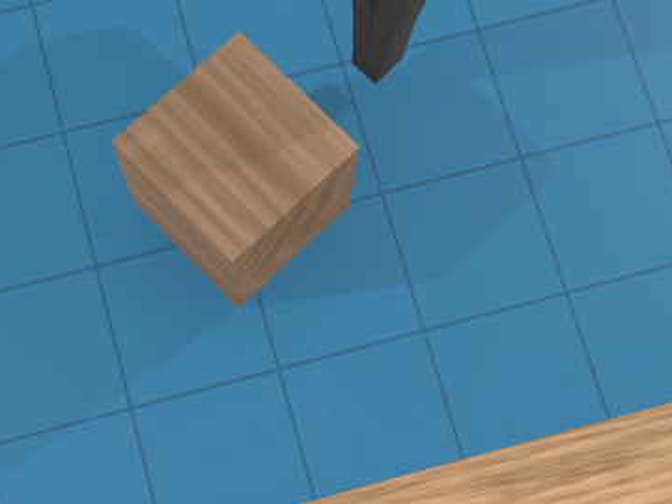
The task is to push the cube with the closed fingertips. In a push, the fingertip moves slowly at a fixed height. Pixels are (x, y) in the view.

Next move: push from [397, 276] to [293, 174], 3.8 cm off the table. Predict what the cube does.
It slides, and turns counterclockwise by about 10° (seen from above).
